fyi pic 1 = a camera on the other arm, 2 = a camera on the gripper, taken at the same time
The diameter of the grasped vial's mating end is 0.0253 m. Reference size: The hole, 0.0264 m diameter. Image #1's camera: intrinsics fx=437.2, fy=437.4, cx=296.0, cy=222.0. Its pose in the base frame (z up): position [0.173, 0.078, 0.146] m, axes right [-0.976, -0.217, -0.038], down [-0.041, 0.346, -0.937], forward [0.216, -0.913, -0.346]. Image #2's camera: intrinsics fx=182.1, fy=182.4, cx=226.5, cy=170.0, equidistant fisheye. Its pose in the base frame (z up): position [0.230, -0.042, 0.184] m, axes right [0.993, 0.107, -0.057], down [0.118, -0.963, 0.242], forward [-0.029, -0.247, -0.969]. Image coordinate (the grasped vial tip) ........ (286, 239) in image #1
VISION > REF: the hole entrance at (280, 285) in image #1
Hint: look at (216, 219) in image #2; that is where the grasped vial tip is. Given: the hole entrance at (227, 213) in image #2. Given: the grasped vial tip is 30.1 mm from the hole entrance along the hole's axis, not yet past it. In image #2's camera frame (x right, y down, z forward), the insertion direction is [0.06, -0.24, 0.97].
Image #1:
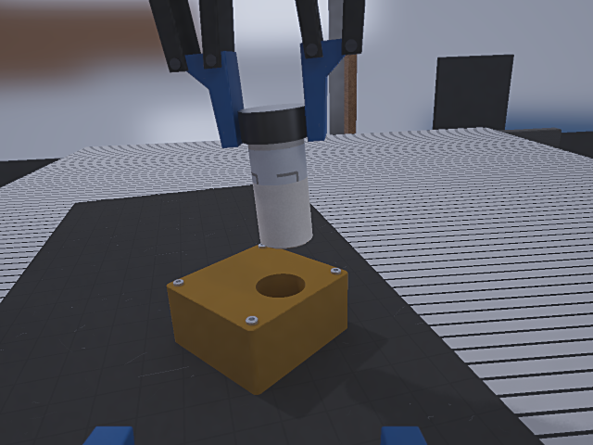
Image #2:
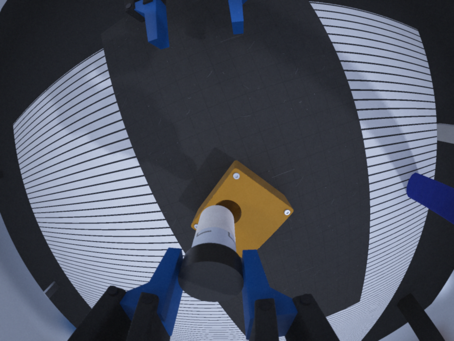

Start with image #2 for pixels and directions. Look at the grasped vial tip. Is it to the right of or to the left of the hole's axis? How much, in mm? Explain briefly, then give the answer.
Leading end at (216, 219), hole at (227, 213)
Gap along the axis ≈ 30.1 mm
Pushed straight in, it lands at (220, 203)
Its miss has a component of 8.1 px left
Scale that way ≈ 1.11 px/mm
Offset = 8.1 / 1.11 = 7.3 mm
Answer: left, 7.3 mm

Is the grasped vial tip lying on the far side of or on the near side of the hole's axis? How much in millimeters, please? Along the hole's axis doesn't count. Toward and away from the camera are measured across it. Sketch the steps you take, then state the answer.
Image #2: leading end at (216, 219), hole at (227, 213)
Image #1: leading end at (286, 239), hole at (280, 285)
Let g be the gap along the axis, d the offset away from image #2's camera, and s the offset to the right in image #2
s ≈ -7.3 mm
In image #2 it looks 6.0 mm out along the axis: 0.46 g + 0.89 d + 0.04 s = 6.0
In image #1 it looks 21.5 mm out along the axis: 0.88 g + 0.45 d + 0.15 s = 21.5
Solving: g = 30.0 mm, d = -8.4 mm
Answer: near side, 8.4 mm

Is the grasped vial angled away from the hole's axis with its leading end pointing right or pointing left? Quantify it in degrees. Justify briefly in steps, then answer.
Leading end at (216, 219)
50 mm back along its center line: (212, 267)
If it were straight, that would be at (206, 266)
The difference has a component of 5.6 px right
At about 1.97 px/mm, that's 5.6 / 1.97 = 2.8 mm
Its back end leans asin(2.8 / 50) = 3° that way, so its leading end points left
Answer: left, 3 degrees
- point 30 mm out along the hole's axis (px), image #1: (277, 232)
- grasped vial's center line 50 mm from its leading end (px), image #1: (275, 135)
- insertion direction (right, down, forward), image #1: [0.04, 0.94, 0.35]
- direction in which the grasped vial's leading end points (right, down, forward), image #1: [0.09, 0.94, 0.34]
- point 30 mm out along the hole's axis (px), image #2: (224, 230)
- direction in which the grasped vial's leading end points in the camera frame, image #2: [0.00, -0.25, 0.97]
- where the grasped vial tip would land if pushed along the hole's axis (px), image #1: (289, 294)

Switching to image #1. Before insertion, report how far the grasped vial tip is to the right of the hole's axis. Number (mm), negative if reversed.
4.3

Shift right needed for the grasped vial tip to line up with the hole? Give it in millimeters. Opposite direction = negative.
-4.3
